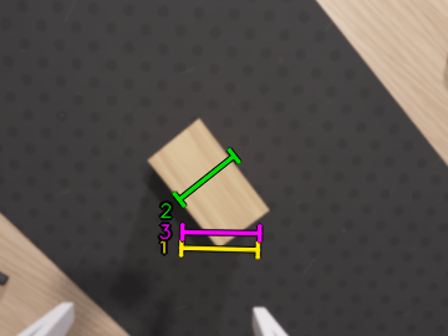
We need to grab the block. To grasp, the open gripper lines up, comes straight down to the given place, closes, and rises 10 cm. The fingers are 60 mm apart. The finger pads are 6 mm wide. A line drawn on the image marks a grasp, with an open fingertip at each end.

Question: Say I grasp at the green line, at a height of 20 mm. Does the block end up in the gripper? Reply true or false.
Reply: true
